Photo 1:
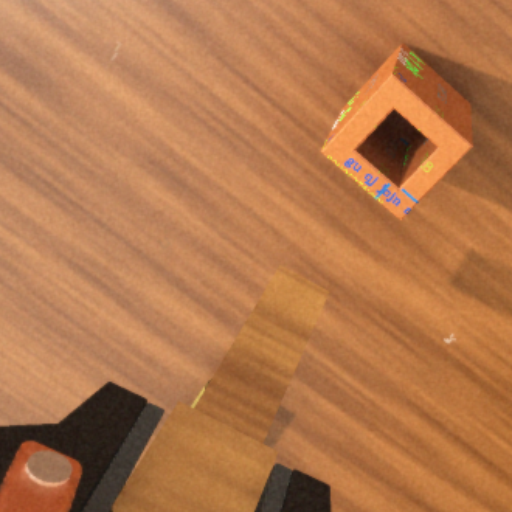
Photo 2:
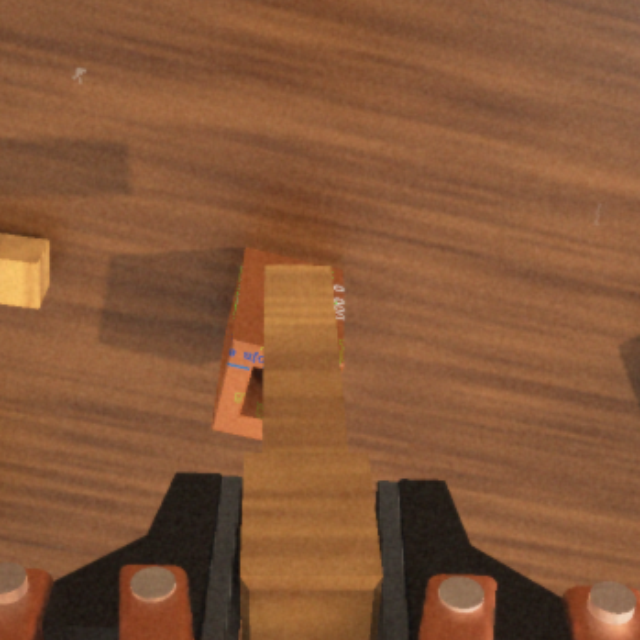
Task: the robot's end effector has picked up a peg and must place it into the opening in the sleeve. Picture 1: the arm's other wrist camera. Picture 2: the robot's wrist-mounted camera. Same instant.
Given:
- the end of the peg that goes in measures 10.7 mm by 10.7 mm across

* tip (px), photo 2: (297, 293)

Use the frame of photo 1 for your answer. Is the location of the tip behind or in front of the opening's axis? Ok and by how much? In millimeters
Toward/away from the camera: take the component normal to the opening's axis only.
30.7 mm behind

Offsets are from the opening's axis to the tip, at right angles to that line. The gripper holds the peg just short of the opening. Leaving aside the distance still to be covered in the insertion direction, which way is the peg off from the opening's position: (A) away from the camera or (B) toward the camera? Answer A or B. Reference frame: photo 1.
A
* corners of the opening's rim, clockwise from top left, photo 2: (252, 368), (312, 381), (297, 428), (239, 416)
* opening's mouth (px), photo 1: (396, 149)
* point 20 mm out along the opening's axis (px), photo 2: (270, 463)
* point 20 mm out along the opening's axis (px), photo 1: (389, 180)
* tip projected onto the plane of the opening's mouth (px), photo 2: (299, 250)

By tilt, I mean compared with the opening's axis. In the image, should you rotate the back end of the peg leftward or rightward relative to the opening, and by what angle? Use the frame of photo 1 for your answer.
Rightward, 2.8°

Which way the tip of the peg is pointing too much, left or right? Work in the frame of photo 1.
It points too much to the right.
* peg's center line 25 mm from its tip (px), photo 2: (300, 376)

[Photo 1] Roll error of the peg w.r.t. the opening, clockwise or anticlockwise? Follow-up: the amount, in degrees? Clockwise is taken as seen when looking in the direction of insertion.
12.9° anticlockwise

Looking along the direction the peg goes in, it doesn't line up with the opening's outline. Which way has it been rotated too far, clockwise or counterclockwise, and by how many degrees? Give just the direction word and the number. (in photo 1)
counterclockwise 12.9
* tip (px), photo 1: (292, 299)
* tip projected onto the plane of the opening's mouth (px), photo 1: (305, 267)
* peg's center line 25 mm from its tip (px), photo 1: (259, 363)
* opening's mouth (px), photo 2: (275, 398)
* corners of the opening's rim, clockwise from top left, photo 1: (394, 109), (438, 148), (399, 188), (355, 151)

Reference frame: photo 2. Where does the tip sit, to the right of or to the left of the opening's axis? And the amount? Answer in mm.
2.6 mm right

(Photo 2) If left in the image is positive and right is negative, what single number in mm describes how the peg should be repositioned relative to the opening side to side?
+2.6 mm
